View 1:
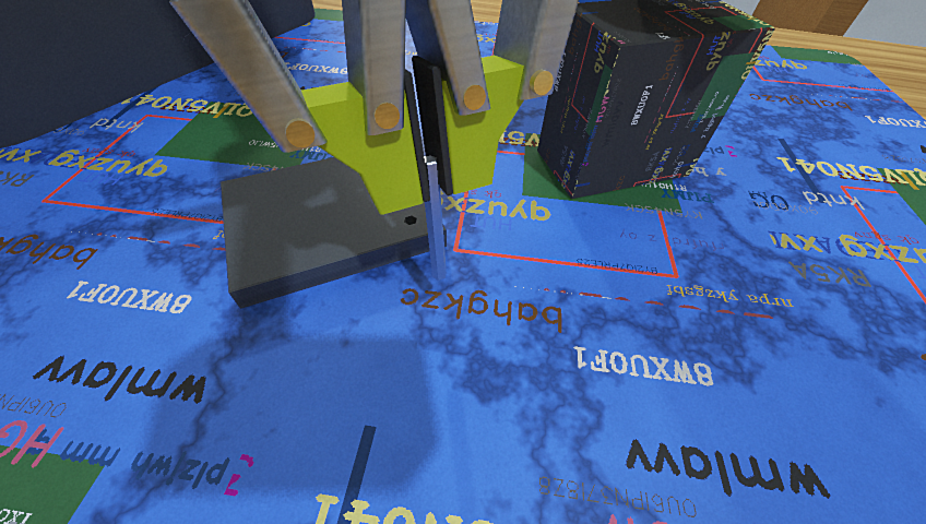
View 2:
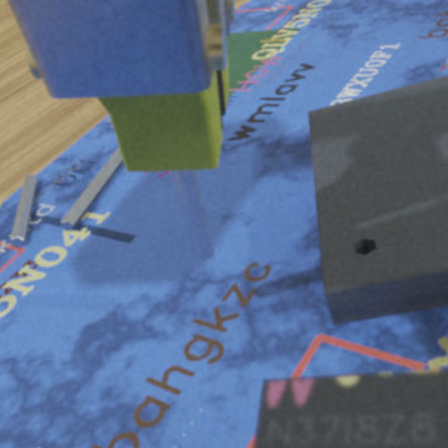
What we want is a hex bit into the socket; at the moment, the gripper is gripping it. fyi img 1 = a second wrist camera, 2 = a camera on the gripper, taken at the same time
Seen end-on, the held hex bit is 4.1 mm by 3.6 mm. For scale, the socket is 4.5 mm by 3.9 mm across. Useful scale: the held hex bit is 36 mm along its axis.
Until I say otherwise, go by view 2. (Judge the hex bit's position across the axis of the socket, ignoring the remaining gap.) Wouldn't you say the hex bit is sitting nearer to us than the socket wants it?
No
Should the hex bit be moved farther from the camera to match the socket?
No
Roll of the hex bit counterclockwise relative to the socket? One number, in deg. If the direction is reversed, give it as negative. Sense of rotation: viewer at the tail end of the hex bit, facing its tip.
0
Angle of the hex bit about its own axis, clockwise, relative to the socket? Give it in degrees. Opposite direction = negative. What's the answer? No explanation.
0
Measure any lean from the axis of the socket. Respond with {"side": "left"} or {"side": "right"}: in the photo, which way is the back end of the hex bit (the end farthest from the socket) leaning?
{"side": "right"}
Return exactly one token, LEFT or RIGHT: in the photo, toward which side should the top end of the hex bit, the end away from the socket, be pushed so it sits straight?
LEFT
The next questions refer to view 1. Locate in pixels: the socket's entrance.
[410, 220]
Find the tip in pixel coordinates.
[439, 275]
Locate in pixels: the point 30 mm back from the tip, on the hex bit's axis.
[431, 181]
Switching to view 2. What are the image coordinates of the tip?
[205, 254]
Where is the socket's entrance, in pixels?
[364, 246]
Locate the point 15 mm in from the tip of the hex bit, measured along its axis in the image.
[188, 189]
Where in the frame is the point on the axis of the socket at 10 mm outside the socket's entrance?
[354, 203]
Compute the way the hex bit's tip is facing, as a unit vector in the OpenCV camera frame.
[0.16, 0.76, 0.63]
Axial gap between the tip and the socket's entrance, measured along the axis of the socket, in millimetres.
5.1 mm
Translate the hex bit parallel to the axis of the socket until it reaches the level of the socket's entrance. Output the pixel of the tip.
[214, 273]
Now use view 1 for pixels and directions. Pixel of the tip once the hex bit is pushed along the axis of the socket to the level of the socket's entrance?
[439, 286]
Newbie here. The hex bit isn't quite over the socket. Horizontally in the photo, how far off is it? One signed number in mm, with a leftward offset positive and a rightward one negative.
-7.5 mm
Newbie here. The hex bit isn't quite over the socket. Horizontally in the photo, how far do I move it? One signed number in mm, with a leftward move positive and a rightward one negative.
+7.5 mm
